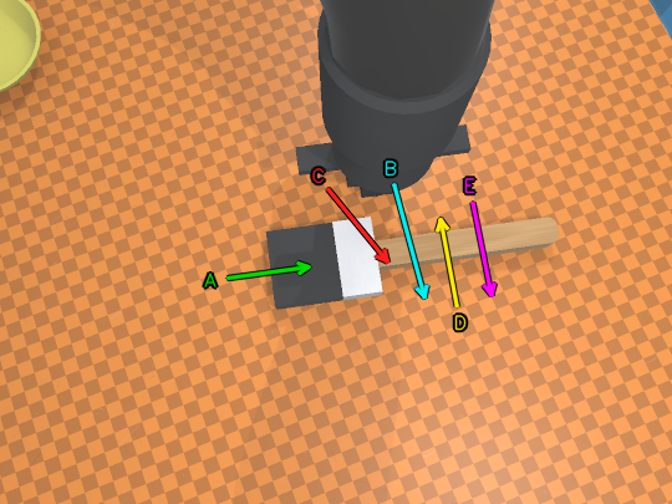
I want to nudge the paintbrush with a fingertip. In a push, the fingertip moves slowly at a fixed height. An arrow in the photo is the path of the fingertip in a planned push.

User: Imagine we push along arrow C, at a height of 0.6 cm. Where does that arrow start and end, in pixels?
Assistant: From (328, 189) to (387, 261)

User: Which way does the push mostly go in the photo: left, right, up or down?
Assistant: down

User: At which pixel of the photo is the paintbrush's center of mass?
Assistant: (380, 255)

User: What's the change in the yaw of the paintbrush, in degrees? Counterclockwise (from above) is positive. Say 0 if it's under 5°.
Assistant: 0
